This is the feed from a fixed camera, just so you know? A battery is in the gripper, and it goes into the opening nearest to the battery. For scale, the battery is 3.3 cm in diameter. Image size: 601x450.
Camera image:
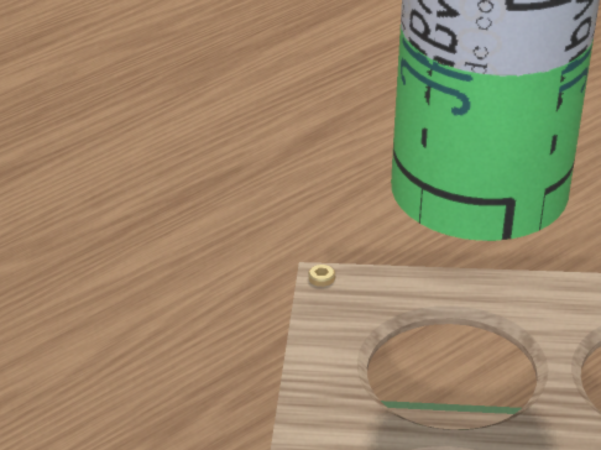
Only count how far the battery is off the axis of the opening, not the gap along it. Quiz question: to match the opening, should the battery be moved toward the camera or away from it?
Toward it
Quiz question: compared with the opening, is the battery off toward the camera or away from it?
Away from it
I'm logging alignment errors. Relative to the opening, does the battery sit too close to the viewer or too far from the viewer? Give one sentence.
It sits too far from the viewer.
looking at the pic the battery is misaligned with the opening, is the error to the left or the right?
to the right
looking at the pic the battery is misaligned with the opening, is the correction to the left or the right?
to the left
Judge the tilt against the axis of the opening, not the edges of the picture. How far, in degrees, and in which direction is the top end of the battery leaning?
2° to the right
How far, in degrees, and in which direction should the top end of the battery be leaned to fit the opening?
2° to the left
